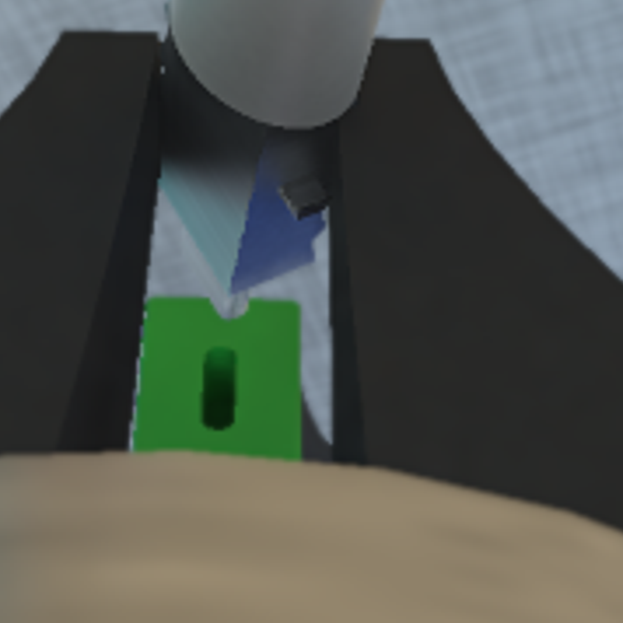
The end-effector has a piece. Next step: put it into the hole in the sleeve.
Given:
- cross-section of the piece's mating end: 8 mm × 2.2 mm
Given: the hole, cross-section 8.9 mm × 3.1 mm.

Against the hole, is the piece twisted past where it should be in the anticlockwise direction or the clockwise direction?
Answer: anticlockwise
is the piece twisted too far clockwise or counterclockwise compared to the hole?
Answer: counterclockwise
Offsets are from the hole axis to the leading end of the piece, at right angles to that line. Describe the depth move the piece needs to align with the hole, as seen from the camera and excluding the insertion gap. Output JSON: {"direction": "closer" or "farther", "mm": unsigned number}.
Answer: {"direction": "farther", "mm": 7}
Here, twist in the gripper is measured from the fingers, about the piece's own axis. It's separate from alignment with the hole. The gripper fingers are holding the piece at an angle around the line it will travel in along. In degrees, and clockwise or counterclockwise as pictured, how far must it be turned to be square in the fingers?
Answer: 31 degrees, clockwise
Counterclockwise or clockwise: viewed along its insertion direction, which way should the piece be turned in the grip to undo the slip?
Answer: It should be turned clockwise in the grip.
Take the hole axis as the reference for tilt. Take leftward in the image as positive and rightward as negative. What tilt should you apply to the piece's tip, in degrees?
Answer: -7°
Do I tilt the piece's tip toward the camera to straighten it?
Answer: Yes.
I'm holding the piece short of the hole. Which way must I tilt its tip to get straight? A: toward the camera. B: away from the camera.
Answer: A
